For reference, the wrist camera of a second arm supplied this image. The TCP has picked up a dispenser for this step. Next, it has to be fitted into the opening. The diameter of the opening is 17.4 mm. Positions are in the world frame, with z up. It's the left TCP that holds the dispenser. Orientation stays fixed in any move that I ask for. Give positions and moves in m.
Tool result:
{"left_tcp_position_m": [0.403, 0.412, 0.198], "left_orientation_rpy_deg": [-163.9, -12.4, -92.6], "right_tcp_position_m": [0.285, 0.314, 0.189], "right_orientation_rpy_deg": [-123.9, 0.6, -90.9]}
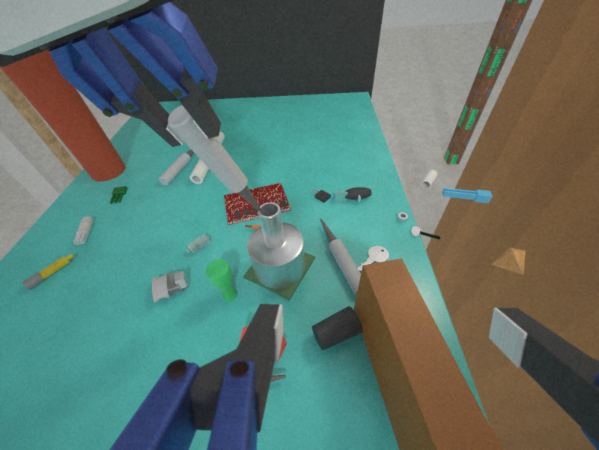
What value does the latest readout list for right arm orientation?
[-123.9, 0.6, -90.9]
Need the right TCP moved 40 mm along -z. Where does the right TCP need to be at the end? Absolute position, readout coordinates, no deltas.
[0.285, 0.314, 0.149]
